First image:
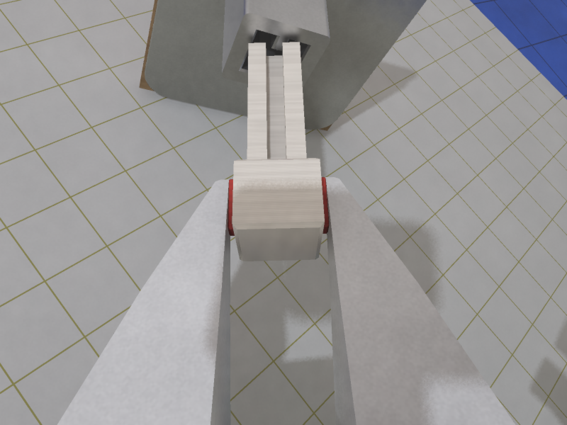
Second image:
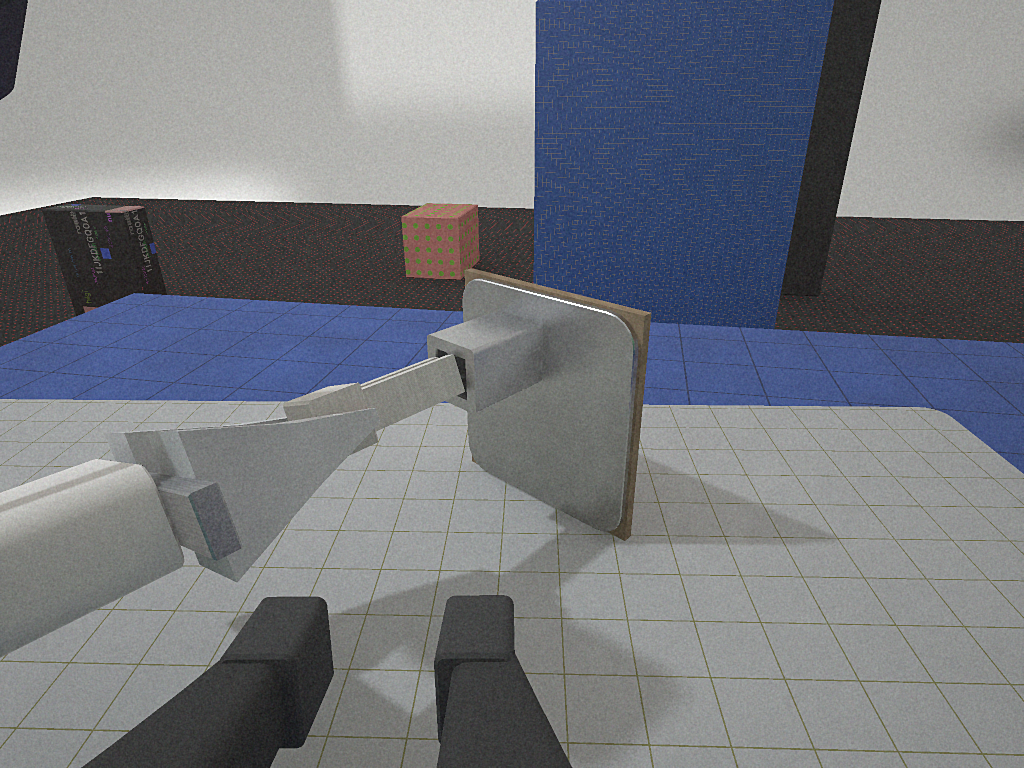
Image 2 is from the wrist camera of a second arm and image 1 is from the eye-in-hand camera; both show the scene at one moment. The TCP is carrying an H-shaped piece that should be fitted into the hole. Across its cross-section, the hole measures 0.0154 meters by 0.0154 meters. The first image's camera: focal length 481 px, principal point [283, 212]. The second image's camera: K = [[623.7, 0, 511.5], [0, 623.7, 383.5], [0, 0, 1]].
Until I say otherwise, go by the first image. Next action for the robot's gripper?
Roll the H-shaped piece 21.4° clockwise, as seen from its tail end. Then slide it straight in.
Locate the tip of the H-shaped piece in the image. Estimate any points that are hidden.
[274, 61]
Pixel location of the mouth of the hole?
[273, 58]
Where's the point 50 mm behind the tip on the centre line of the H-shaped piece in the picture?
[278, 211]
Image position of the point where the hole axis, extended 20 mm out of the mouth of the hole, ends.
[275, 111]
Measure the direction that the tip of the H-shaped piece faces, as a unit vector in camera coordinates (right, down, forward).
[-0.03, -0.88, 0.47]
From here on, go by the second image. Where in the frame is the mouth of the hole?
[451, 373]
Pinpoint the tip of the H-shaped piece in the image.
[447, 374]
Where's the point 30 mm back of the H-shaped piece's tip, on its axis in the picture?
[381, 401]
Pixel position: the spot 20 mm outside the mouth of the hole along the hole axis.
[409, 391]
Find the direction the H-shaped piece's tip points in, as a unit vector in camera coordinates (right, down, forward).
[0.68, -0.32, 0.66]
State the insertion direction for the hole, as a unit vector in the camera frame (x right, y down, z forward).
[0.68, -0.32, 0.66]
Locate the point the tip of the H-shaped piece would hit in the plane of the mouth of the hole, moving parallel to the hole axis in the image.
[450, 373]
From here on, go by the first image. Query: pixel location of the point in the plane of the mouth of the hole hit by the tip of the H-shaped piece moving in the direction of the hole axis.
[274, 57]
